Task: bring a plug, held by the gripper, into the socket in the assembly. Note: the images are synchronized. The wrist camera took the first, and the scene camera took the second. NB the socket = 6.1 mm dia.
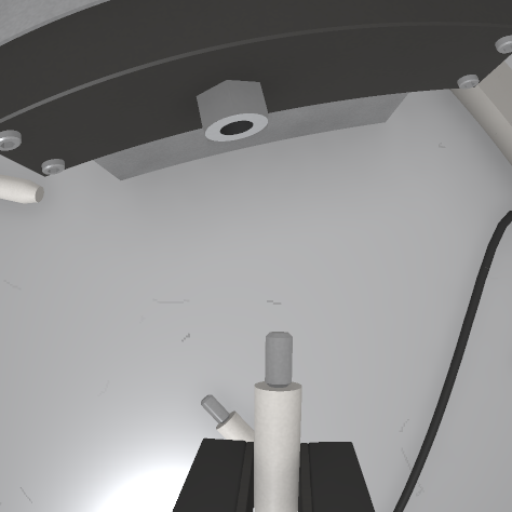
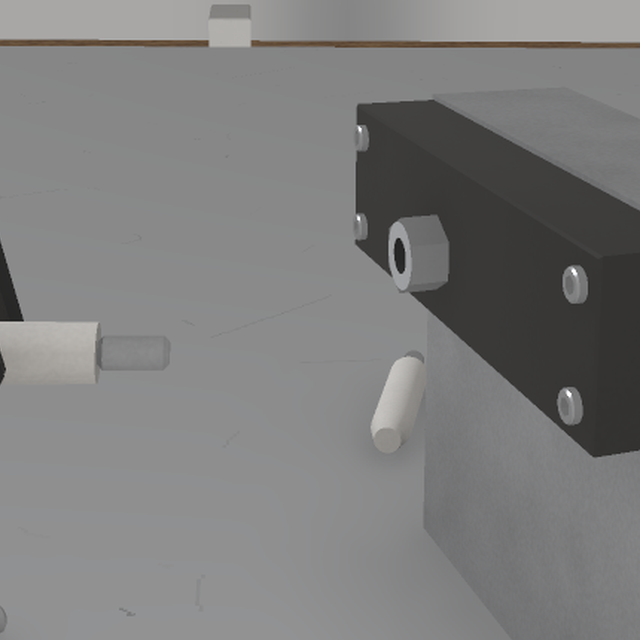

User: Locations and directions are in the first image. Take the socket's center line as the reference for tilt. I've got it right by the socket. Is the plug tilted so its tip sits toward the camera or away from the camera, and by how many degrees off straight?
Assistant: Tip away from the camera, 2°
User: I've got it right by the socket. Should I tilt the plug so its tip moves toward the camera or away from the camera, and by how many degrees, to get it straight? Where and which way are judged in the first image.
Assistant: Tip toward the camera, 2°
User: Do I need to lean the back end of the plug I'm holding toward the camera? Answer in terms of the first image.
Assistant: No.
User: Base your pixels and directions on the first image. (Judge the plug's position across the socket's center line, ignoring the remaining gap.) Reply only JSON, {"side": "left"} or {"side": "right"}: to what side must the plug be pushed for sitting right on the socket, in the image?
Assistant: {"side": "right"}
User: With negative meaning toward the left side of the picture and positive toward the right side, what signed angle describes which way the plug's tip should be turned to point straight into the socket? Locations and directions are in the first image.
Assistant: -15°
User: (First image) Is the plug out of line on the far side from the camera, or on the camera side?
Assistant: On the far side from the camera, 13 mm.
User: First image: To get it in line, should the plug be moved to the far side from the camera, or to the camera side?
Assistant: To the camera side, 13 mm.
